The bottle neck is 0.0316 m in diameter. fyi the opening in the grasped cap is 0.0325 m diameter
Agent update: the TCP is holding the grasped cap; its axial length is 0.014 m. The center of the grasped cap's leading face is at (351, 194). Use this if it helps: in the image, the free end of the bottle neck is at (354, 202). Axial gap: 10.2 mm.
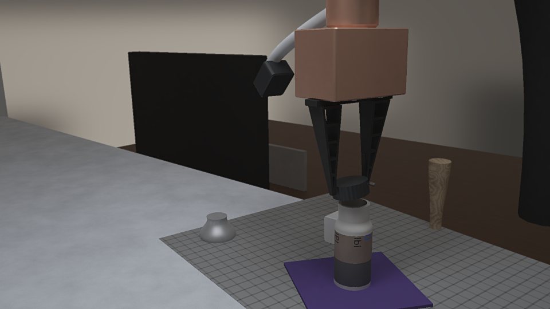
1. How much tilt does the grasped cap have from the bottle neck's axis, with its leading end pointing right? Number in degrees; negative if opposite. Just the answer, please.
10.4
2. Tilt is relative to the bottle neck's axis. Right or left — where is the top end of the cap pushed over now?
It is pushed over to the left.
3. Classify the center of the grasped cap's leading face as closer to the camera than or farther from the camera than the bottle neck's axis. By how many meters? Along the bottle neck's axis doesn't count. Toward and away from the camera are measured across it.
Unclear from this view: somewhere between 0.0160 m closer and 0.0030 m closer. I'd look again from closer, or from another side.
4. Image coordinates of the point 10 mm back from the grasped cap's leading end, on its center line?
(349, 184)
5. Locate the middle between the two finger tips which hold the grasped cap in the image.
(349, 190)
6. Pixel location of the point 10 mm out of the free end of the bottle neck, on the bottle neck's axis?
(354, 192)
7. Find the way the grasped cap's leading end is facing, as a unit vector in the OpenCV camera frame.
[0.19, 0.96, 0.20]
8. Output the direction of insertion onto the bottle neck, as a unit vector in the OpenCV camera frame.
[0.01, 0.97, 0.24]
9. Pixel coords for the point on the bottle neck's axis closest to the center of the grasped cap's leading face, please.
(354, 192)
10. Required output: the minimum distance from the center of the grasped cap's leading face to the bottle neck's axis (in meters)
0.0068
